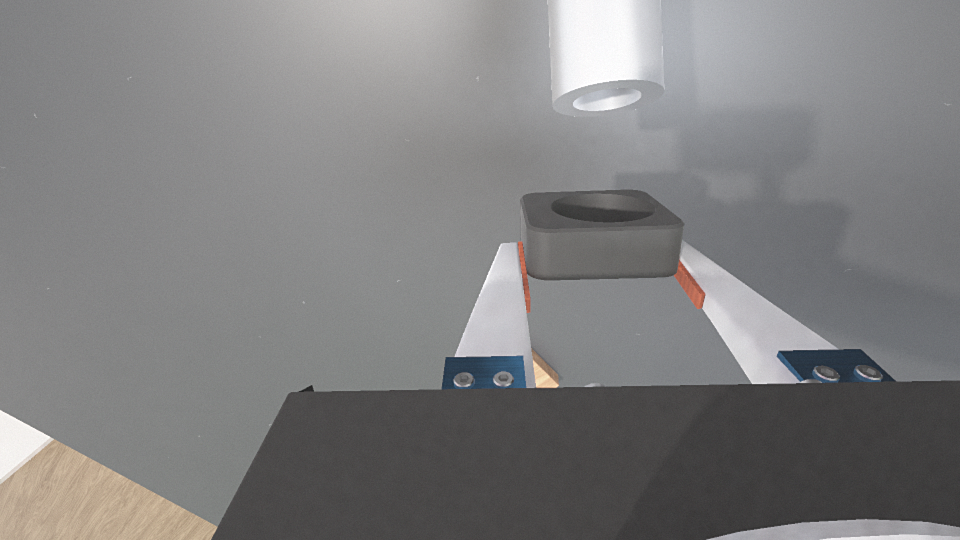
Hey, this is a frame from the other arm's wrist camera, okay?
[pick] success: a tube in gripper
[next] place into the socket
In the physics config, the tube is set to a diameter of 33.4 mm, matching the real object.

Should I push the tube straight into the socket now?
Not yet. Swing the tube's back end 6° right and 21° closer to the camera, pivoting on its tip. Move the tube 0.7 mm right and 5.0 mm closer to the camera. Then push it straight in.

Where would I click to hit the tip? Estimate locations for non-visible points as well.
(606, 100)

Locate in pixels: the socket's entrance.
(601, 206)

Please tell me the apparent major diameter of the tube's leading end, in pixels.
113 px

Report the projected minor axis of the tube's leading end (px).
33 px

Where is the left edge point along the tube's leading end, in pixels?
(552, 107)

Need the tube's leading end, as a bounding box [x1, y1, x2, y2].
[552, 79, 664, 116]

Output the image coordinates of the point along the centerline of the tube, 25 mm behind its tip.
(603, 19)

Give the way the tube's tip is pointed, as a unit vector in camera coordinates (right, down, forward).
[0.05, 1.00, 0.03]

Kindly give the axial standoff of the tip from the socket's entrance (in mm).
32.7 mm

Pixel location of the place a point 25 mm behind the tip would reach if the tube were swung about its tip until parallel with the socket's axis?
(612, 8)

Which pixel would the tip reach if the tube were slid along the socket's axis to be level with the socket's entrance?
(599, 202)
